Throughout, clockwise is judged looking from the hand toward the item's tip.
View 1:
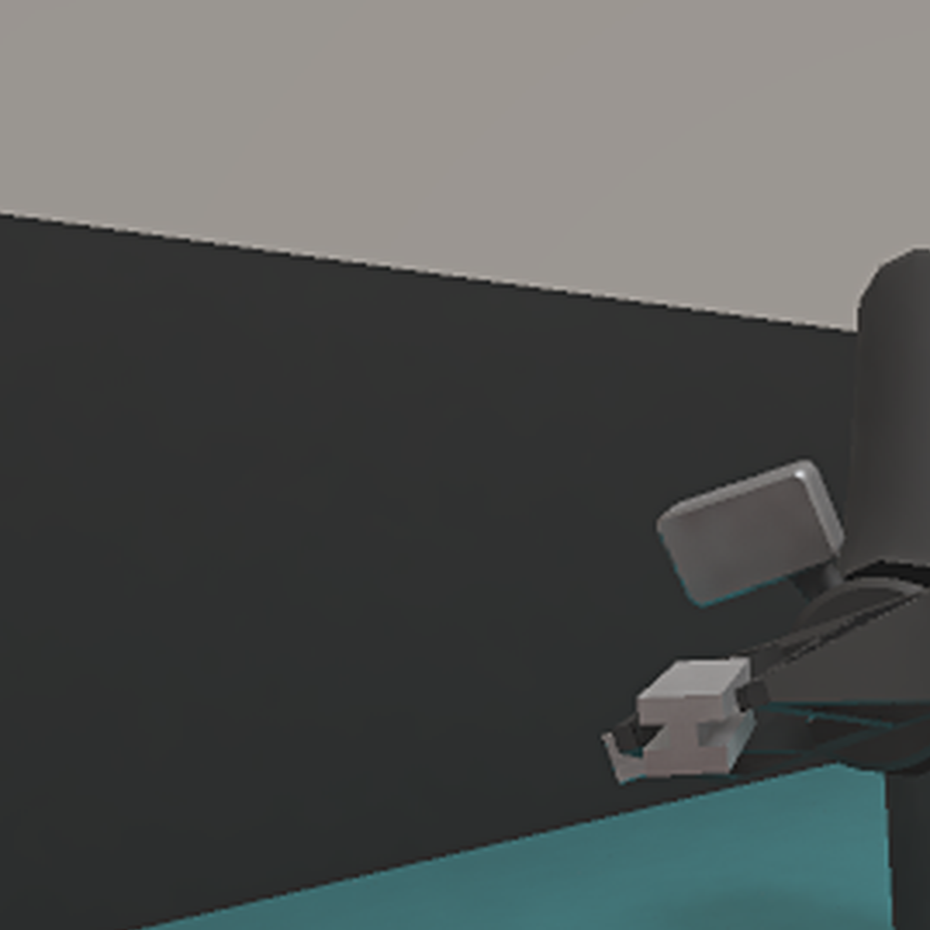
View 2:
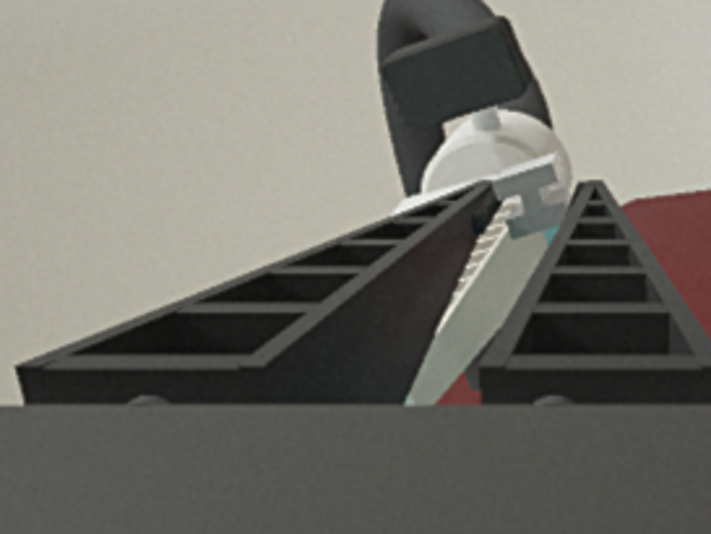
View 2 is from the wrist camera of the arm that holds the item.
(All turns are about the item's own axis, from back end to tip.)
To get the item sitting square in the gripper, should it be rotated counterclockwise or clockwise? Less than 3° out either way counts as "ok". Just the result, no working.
clockwise
